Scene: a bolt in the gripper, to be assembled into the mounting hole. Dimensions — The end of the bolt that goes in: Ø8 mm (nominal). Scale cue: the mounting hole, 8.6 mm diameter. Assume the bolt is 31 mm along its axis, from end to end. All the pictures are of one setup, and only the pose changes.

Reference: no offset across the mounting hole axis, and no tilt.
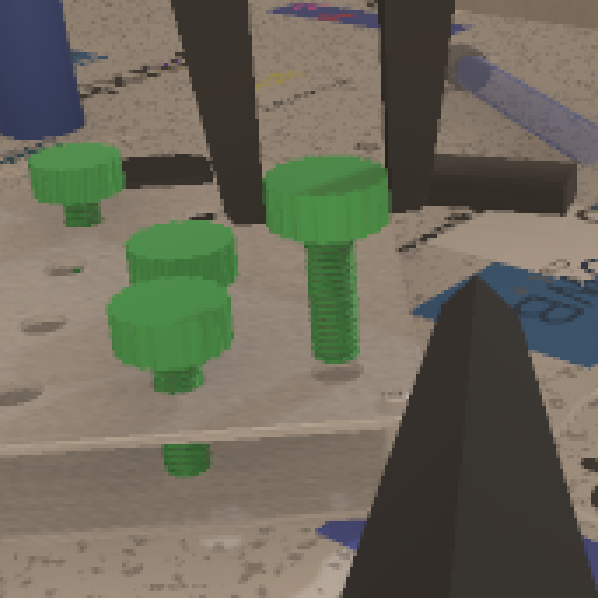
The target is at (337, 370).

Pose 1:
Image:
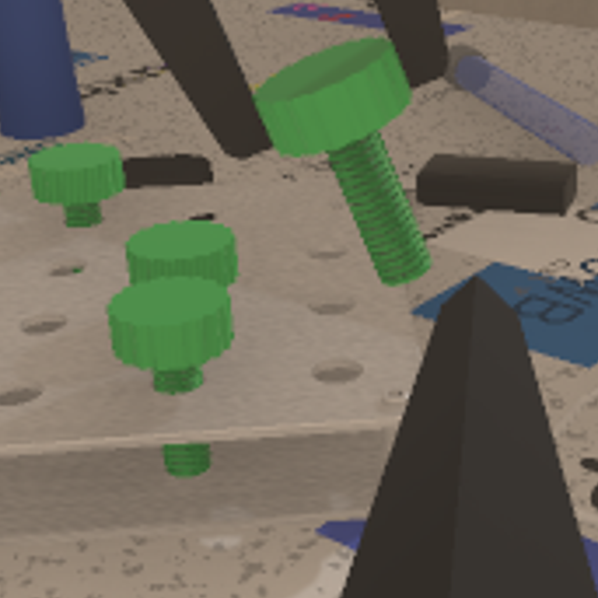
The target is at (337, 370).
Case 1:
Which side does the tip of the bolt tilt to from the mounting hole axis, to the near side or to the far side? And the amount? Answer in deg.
1 degree to the far side
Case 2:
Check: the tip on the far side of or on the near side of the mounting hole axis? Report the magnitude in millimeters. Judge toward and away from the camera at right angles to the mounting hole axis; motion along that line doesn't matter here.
23.8 mm to the near side
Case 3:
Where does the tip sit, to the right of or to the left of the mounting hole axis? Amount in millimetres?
11.1 mm right
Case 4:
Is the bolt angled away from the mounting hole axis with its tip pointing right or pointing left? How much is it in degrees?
19 degrees right
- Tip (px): (406, 271)
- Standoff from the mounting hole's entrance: 27.4 mm

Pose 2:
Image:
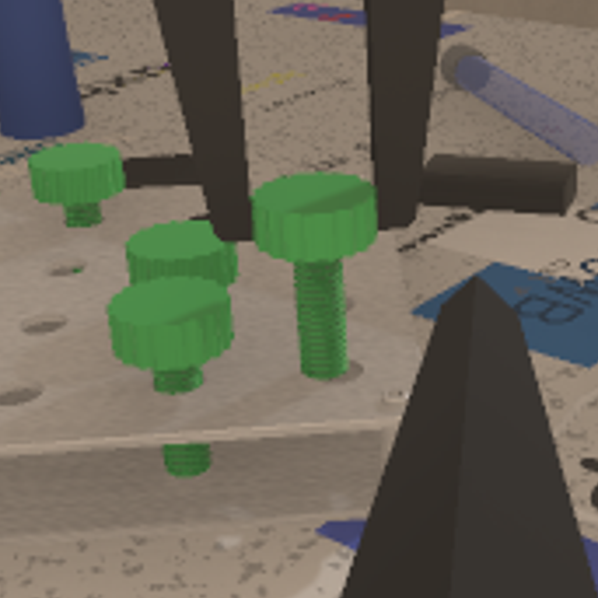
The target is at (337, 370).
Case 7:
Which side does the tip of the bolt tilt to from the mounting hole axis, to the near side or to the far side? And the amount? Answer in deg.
0 degrees
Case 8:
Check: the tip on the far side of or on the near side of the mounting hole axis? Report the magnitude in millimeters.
0.0 mm
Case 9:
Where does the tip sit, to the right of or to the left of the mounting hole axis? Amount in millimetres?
2.1 mm left
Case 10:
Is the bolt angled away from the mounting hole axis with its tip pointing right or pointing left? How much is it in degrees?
0 degrees
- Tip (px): (324, 369)
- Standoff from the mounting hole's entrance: 0.5 mm

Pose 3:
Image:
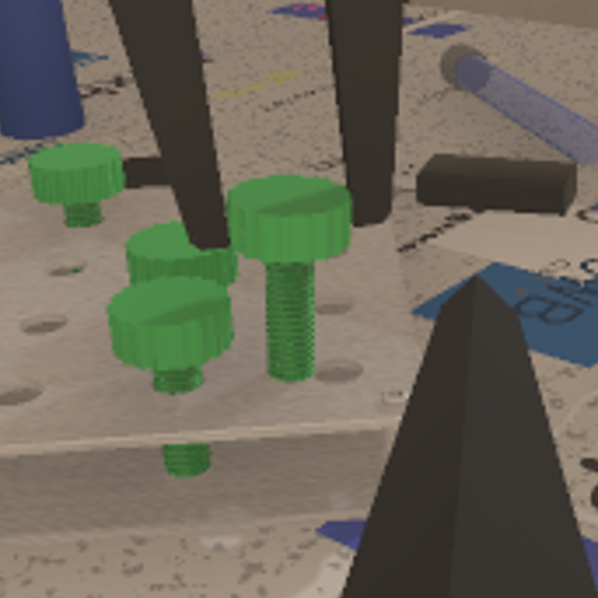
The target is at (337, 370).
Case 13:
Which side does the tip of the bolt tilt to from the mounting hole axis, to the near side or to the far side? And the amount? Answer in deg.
0 degrees
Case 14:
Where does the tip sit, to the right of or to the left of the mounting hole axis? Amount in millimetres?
7.5 mm left
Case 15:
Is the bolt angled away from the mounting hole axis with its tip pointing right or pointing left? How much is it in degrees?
3 degrees left
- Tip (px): (291, 371)
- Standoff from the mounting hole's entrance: 0.4 mm

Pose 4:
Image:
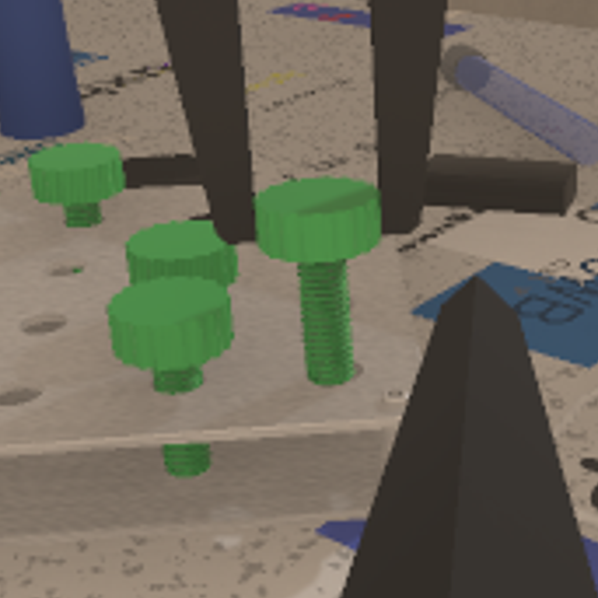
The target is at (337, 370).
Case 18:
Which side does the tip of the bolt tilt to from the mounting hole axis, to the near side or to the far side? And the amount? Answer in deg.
2 degrees to the near side
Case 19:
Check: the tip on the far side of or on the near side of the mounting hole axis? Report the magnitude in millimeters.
2.7 mm to the near side
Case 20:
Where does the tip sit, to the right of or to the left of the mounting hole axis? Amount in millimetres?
1.1 mm left
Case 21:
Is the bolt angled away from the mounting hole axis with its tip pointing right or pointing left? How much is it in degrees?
1 degree right
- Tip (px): (330, 376)
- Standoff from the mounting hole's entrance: 0.5 mm

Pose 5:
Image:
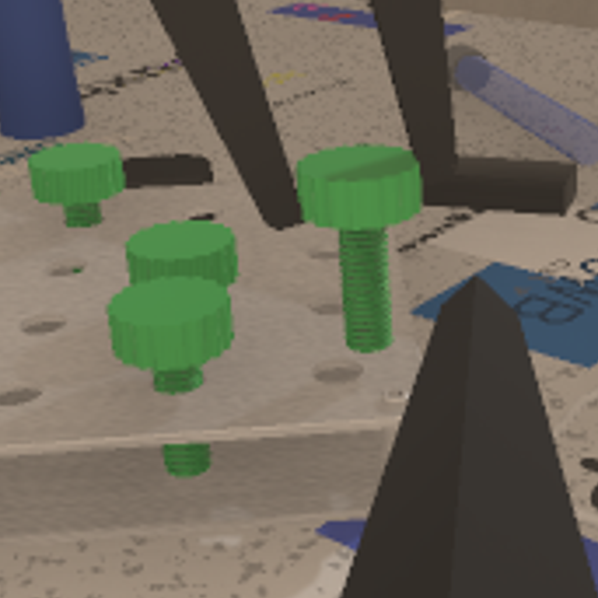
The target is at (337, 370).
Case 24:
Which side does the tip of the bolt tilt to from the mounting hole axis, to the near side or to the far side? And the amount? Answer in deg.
1 degree to the near side
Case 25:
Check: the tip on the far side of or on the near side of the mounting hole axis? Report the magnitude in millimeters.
0.5 mm to the far side
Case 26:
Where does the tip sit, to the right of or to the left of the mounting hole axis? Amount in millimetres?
5.4 mm right
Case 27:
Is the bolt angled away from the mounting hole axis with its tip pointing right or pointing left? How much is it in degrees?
1 degree right
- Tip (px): (369, 343)
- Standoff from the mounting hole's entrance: 4.5 mm

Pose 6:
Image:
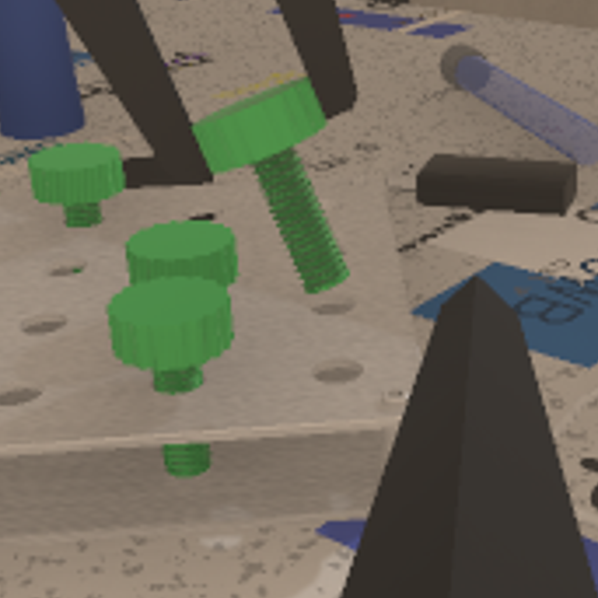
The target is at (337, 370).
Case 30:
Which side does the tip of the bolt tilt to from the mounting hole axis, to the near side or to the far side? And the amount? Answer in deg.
10 degrees to the near side
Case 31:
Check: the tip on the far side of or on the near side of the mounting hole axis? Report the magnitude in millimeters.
1.4 mm to the near side
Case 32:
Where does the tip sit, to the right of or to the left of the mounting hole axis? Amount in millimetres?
0.6 mm left
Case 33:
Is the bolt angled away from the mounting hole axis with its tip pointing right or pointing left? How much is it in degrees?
19 degrees right
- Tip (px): (328, 283)
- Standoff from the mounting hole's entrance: 16.3 mm

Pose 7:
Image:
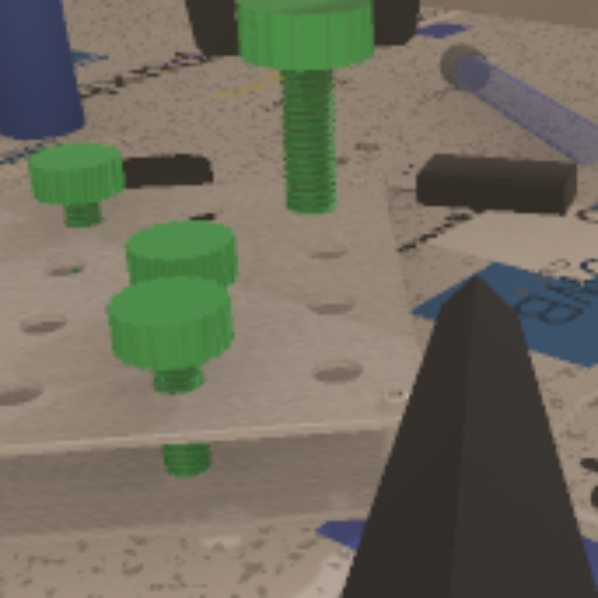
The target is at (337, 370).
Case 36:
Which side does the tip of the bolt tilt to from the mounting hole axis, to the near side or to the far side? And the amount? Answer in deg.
1 degree to the near side
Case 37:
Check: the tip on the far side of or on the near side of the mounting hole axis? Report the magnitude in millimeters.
3.9 mm to the near side
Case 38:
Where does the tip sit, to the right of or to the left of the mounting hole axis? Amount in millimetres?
2.4 mm left
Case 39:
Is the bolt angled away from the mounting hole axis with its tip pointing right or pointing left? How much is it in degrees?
2 degrees left
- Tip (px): (311, 207)
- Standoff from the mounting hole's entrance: 30.1 mm
